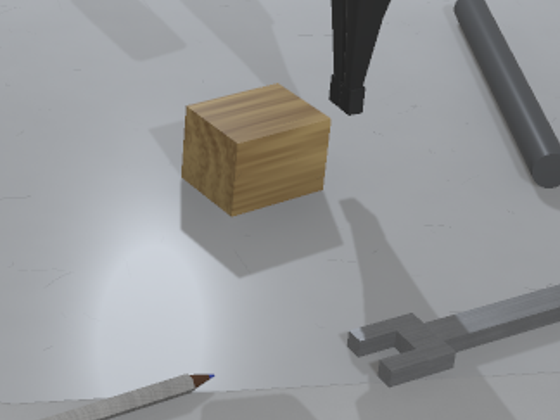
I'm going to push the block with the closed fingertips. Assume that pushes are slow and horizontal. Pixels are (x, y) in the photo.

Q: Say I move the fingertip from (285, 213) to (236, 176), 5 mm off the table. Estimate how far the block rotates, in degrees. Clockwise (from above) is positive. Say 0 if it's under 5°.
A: 30

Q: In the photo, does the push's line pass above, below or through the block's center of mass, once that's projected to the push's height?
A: Below it
